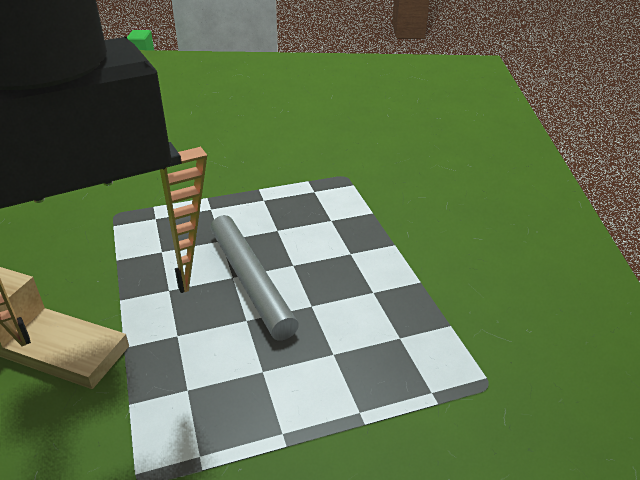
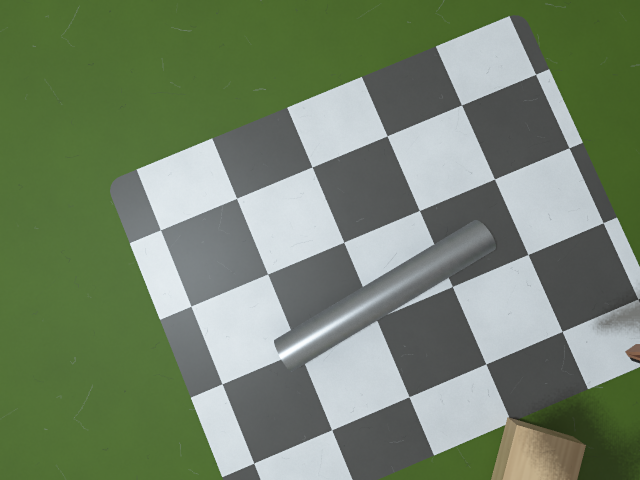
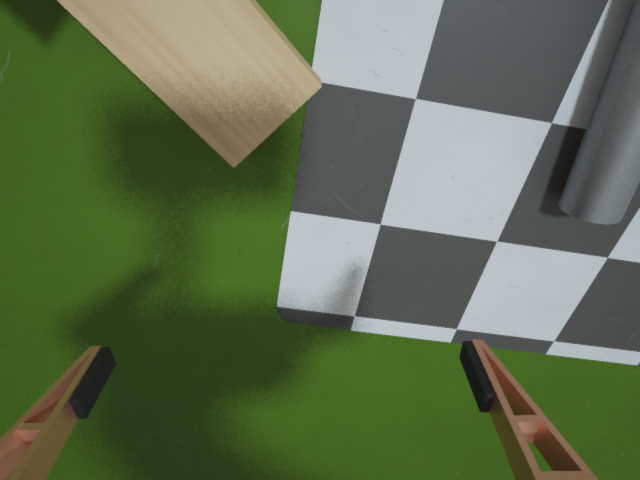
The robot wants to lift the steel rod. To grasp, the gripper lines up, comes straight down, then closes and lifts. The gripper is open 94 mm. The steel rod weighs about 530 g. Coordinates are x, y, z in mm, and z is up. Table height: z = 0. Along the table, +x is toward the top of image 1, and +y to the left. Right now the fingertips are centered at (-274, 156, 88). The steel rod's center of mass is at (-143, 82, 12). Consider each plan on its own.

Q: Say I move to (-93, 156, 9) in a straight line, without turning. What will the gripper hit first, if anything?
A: The steel rod

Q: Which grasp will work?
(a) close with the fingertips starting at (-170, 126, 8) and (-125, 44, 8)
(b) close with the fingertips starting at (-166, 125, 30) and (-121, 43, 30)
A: (a)

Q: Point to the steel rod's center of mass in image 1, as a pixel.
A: (250, 271)

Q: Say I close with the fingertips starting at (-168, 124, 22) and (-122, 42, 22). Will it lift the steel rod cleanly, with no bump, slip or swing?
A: No

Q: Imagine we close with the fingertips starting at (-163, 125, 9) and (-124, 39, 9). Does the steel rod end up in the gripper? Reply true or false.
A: true

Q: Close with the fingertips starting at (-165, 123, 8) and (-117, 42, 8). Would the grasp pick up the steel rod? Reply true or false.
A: true

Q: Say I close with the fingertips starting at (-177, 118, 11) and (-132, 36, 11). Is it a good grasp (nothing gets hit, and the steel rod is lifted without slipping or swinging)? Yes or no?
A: Yes

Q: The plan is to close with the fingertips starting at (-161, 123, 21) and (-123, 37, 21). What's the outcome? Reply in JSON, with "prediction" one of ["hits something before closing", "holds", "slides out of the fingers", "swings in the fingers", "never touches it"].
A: {"prediction": "slides out of the fingers"}

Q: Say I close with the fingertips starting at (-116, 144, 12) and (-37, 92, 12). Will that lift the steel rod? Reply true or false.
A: false

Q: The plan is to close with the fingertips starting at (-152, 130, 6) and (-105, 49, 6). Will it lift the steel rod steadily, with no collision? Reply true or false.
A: true
